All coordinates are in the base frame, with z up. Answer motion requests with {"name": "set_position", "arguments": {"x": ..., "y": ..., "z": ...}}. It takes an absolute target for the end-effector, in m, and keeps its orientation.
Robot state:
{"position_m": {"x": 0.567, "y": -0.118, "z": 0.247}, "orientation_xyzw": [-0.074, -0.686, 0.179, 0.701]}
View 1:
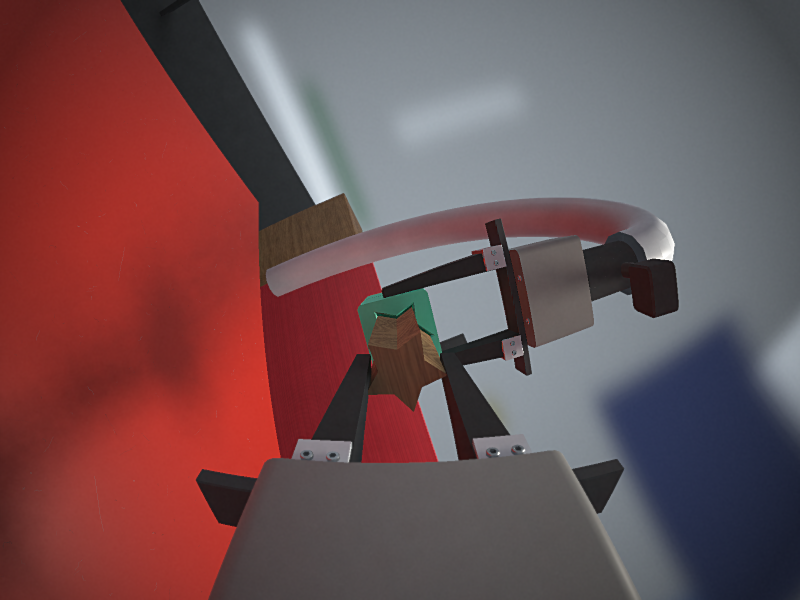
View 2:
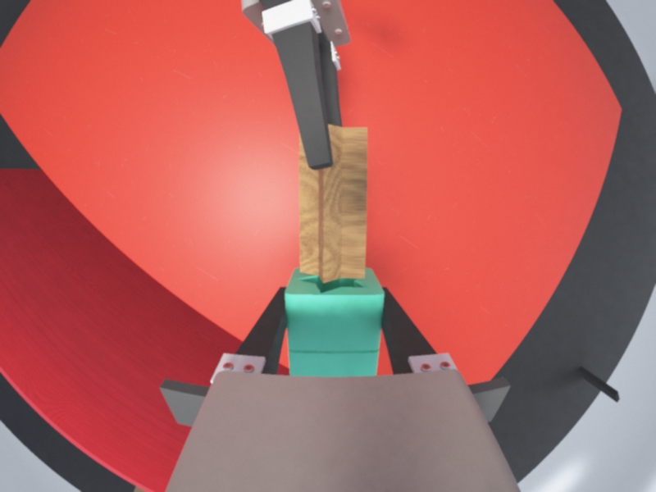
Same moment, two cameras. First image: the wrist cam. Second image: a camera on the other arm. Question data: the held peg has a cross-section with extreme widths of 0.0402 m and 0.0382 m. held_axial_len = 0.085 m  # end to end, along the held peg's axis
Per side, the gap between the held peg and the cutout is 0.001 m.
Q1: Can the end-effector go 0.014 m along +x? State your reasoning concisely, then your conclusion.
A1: Now at {"x": 0.567, "y": -0.118, "z": 0.247}
Move by {"x": 0.014, "y": 0.000, "z": 0.000}
x: 0.567 + 0.014 = 0.581
y: -0.118 + 0.000 = -0.118
z: 0.247 + 0.000 = 0.247
=> {"name": "set_position", "arguments": {"x": 0.581, "y": -0.118, "z": 0.247}}
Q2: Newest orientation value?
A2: [-0.074, -0.686, 0.179, 0.701]
